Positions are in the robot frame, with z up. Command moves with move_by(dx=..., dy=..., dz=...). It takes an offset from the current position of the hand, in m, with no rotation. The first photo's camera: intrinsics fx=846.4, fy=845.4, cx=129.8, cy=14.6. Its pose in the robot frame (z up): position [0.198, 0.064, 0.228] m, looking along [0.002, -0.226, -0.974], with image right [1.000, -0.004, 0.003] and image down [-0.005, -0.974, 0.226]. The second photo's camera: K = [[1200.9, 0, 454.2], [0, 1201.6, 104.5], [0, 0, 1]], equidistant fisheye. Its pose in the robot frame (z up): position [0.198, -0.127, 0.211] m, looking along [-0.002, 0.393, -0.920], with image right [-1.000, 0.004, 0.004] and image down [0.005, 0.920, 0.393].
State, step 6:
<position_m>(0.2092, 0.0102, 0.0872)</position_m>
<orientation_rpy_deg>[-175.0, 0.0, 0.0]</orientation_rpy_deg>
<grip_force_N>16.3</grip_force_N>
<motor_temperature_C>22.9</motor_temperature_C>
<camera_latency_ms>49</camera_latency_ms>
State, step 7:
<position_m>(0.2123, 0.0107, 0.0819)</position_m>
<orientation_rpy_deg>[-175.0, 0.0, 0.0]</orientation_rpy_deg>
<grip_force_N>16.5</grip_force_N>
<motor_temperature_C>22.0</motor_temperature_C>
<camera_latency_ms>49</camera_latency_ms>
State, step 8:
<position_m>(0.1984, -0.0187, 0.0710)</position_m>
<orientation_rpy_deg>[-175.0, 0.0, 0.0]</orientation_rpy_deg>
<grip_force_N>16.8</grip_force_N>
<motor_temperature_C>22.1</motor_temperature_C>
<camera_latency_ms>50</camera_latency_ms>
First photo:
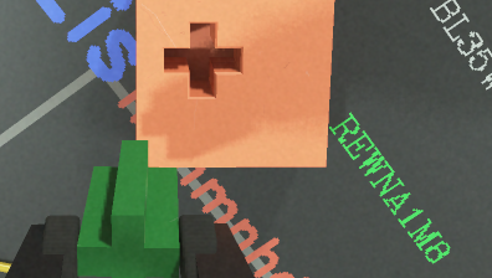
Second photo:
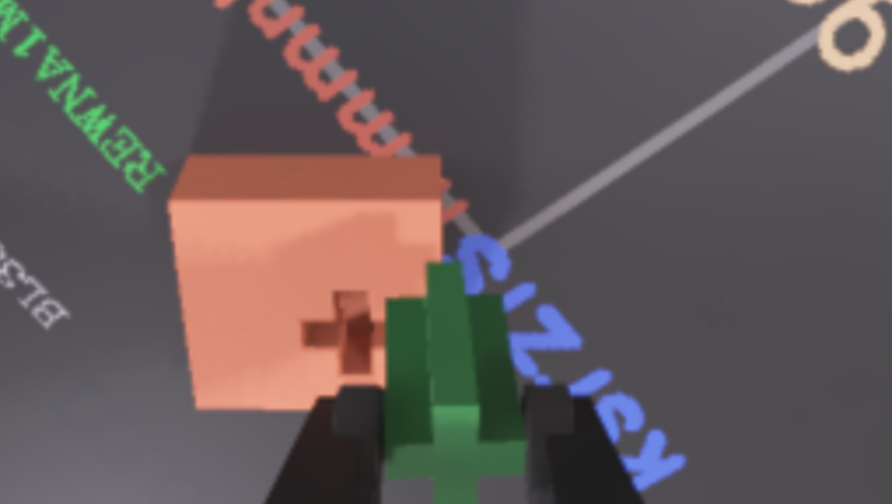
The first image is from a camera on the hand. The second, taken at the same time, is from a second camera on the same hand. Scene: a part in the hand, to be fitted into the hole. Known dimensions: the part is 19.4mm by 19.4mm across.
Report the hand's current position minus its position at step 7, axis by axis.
(-0.0139, -0.0294, -0.0109)
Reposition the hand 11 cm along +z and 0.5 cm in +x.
move_by(dx=0.0050, dy=0.0000, dz=0.1100)
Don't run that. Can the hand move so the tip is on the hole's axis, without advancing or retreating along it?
move_by(dx=0.0175, dy=0.0216, dz=0.0000)
